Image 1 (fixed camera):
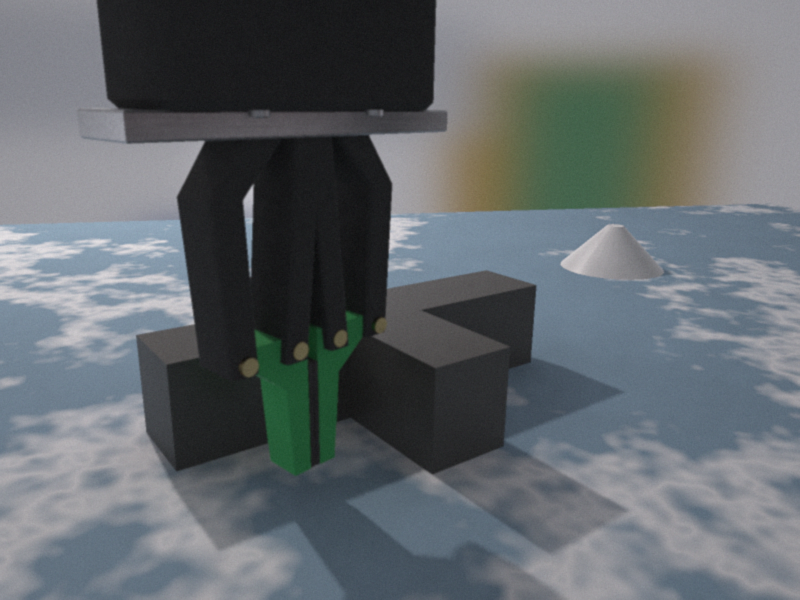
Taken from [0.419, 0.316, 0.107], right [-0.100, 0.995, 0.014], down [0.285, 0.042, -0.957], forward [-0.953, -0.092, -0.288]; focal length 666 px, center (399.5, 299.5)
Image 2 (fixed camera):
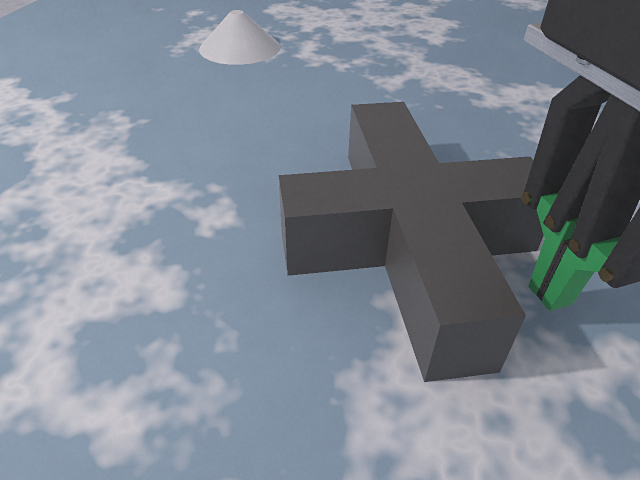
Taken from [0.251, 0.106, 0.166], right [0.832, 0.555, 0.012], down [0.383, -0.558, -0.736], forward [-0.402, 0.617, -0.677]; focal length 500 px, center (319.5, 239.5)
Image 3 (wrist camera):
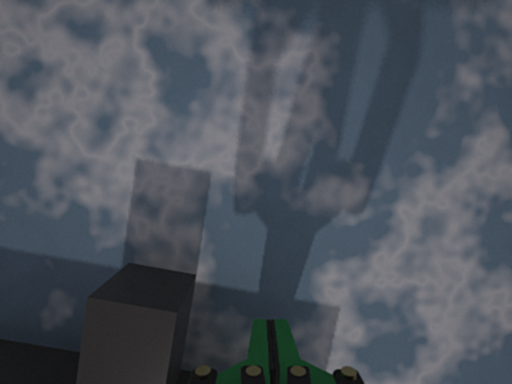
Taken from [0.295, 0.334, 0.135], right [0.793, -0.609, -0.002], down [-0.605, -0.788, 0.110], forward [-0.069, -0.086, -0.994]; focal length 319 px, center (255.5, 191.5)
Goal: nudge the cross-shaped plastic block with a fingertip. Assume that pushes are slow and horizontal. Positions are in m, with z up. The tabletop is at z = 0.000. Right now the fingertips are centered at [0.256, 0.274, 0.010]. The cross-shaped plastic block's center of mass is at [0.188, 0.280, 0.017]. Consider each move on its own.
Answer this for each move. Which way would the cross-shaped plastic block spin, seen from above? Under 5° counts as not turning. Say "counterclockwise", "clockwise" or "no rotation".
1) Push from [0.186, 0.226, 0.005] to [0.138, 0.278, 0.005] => clockwise
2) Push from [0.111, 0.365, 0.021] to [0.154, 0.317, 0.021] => no rotation
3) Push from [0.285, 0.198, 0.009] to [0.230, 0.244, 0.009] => no rotation
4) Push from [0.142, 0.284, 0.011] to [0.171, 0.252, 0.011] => counterclockwise
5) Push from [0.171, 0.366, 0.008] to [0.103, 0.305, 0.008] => counterclockwise
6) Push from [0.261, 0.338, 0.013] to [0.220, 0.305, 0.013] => no rotation
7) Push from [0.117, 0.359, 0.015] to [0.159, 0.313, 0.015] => no rotation
